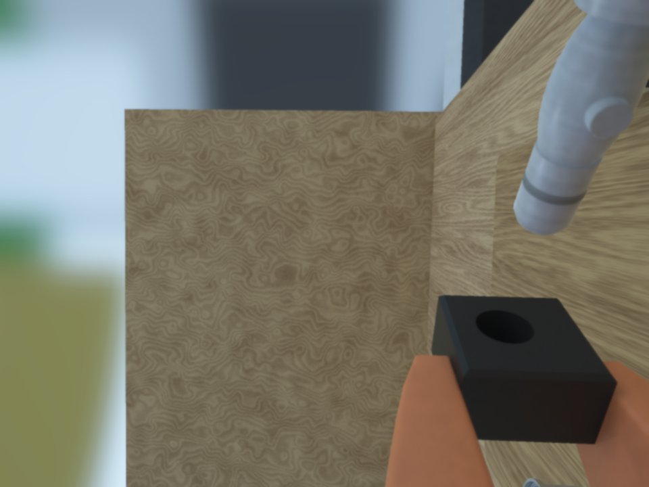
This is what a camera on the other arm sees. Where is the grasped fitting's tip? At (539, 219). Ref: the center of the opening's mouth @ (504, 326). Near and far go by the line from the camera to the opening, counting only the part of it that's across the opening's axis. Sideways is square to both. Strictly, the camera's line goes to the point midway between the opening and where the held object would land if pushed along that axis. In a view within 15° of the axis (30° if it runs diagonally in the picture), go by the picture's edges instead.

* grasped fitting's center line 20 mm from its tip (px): (581, 117)
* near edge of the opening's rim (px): (500, 341)
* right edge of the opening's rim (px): (534, 333)
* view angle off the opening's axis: 56°
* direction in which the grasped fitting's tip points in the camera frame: [0.03, 0.69, 0.72]
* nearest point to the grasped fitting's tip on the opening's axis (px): (527, 217)
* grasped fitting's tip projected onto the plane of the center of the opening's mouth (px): (514, 328)
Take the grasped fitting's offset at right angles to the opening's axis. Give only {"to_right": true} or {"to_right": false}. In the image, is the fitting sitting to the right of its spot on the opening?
{"to_right": true}
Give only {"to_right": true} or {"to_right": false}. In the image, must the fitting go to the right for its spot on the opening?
{"to_right": false}
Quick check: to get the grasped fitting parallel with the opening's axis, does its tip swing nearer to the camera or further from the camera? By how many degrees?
19° nearer
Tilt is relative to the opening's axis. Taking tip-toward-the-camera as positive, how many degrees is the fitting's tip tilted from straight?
-19 degrees
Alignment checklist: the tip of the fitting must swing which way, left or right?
right
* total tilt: 20°
